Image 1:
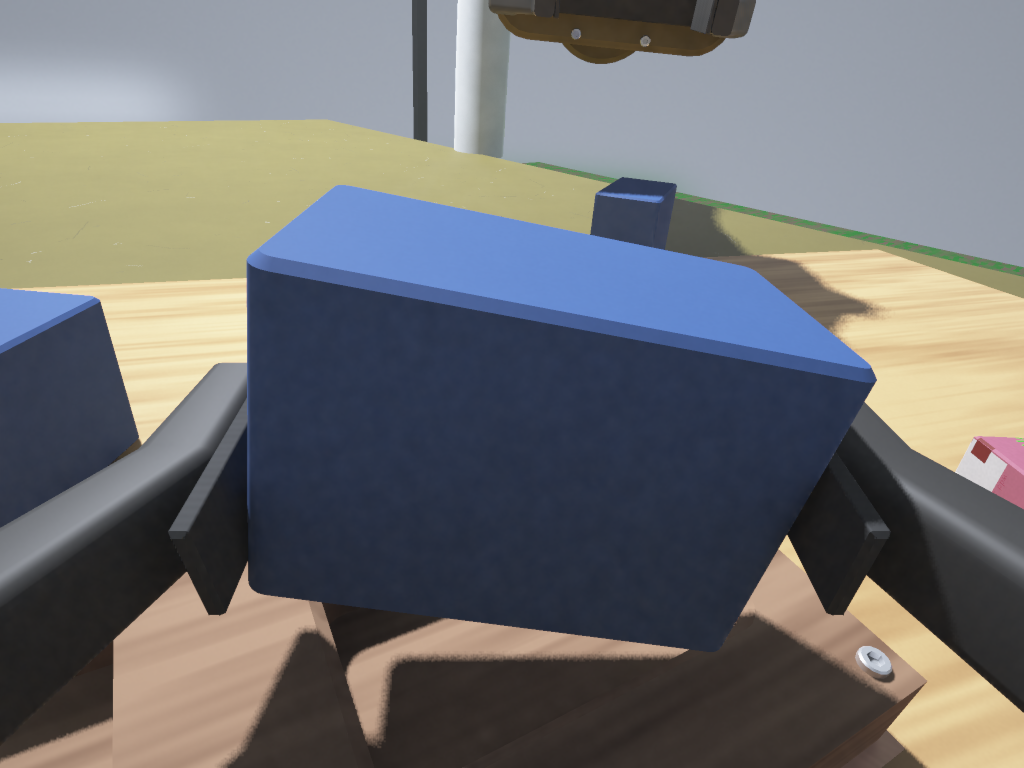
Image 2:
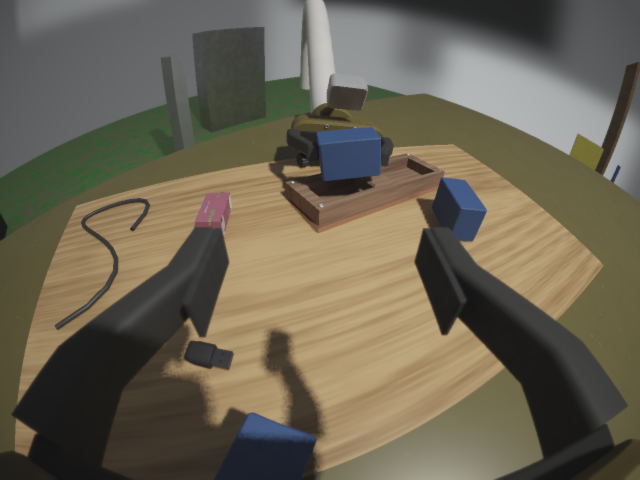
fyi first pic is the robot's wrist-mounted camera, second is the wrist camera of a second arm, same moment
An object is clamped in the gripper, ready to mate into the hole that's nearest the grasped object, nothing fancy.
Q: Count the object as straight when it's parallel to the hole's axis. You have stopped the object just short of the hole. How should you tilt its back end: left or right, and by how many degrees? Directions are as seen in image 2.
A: Right, 6°
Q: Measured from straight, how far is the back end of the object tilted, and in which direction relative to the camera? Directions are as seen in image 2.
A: 5°, toward the camera
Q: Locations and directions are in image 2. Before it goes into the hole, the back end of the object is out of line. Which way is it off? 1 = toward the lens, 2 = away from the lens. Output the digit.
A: 1
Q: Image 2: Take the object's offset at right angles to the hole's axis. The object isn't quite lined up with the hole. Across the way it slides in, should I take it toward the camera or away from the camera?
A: toward
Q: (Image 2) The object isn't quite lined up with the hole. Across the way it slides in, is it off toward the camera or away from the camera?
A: away
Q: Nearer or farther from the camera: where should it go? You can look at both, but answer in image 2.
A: nearer
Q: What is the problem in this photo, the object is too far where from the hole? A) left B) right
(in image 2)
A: B
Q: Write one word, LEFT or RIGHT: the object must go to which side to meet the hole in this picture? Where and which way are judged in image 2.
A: LEFT
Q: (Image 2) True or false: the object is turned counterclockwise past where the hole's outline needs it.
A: False
